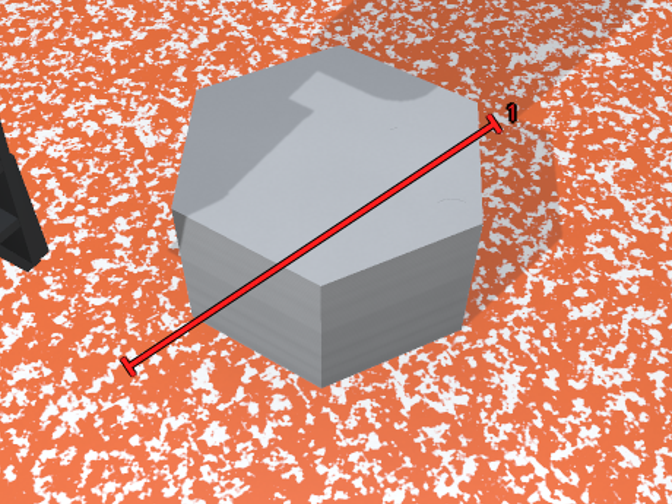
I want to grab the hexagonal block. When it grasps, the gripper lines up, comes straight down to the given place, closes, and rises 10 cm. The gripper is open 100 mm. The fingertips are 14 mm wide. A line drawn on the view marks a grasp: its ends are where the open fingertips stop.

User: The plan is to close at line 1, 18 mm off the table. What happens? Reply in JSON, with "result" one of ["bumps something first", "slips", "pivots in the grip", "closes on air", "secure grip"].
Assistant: {"result": "secure grip"}
